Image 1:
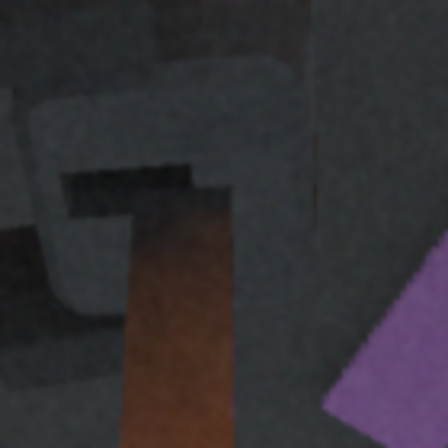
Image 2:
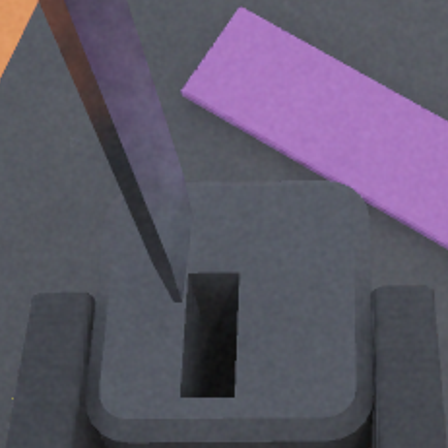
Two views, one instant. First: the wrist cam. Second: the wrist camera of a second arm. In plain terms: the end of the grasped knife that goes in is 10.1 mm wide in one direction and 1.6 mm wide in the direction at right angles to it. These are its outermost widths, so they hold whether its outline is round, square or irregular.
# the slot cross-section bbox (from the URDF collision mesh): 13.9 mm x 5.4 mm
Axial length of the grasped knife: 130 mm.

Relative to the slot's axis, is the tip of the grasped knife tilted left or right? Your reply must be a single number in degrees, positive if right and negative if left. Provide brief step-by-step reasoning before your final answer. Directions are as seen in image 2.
Tip at (183, 258)
30 mm back along its center line: (108, 57)
If it were straight, that would be at (124, 61)
The difference has a component of 14.5 px left
At about 13.77 px/mm, that's 14.5 / 13.77 = 1.1 mm
Its back end leans asin(1.1 / 30) = 2° that way, so its tip points right
Answer: 2
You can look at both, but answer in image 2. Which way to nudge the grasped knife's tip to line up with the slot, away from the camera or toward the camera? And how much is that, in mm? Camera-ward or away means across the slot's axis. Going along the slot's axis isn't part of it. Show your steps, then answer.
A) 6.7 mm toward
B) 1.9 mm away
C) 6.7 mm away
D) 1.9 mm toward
Image 2: tip at (183, 258), slot at (210, 333)
Image 1: tip at (183, 191), slot at (128, 192)
Let g be the gap along the axis, d the offset away from image 2's camera, and s the offset to the right in image 2
s ≈ -0.5 mm
In image 2 it looks 7.9 mm out along the axis: 0.43 g + 0.9 d = 7.9
In image 1 it looks -0.7 mm out along the axis: 0.56 g - 0.42 d + 0.72 s = -0.7
Solving: g = 4.4 mm, d = 6.7 mm
Answer: A
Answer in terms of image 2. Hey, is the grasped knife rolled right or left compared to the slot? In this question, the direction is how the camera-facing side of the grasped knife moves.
Left
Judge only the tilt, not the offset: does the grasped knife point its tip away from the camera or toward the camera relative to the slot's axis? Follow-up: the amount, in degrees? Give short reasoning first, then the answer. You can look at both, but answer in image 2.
Tip at (183, 258)
30 mm back along its center line: (108, 57)
If it were straight, that would be at (124, 61)
The difference has a component of 8.3 px away from the camera
At about 10.64 px/mm, that's 8.3 / 10.64 = 0.8 mm
Its back end leans asin(0.8 / 30) = 2° that way, so its tip points toward the camera
Answer: 2° toward
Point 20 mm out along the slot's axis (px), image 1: (120, 314)
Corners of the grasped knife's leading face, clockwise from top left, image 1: (134, 189), (231, 186), (231, 193), (135, 197)
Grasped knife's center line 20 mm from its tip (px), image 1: (180, 310)
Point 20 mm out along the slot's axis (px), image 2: (181, 234)
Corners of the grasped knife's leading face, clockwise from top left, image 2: (185, 216), (192, 216), (182, 302), (174, 302)
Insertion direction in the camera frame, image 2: [0.02, 0.44, 0.90]
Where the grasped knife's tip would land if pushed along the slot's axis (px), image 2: (189, 279)
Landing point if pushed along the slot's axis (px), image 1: (184, 165)
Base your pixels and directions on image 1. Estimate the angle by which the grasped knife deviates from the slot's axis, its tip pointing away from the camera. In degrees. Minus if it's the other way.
2
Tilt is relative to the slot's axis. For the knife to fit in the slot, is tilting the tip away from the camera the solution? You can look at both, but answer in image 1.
No
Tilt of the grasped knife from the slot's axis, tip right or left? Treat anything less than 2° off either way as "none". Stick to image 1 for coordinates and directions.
none
